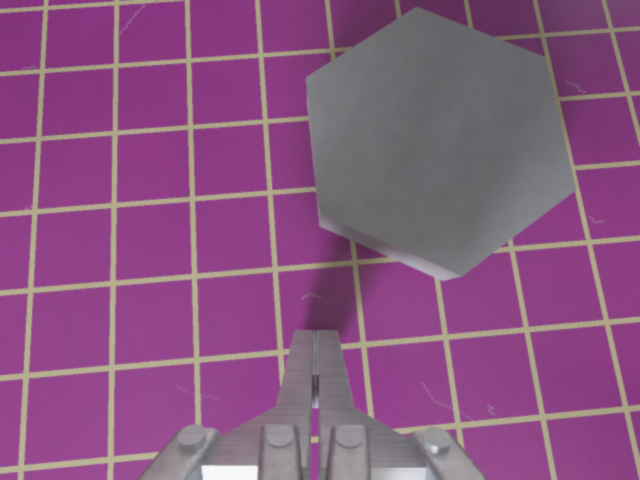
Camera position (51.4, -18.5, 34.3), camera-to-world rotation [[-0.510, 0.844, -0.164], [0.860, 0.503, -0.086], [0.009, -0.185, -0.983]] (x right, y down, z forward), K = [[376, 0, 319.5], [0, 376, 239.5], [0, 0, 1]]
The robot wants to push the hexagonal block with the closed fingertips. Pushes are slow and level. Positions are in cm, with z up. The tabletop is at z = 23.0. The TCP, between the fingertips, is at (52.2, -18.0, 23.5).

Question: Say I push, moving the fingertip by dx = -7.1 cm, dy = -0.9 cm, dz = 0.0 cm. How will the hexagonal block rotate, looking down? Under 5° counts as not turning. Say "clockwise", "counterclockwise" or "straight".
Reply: clockwise
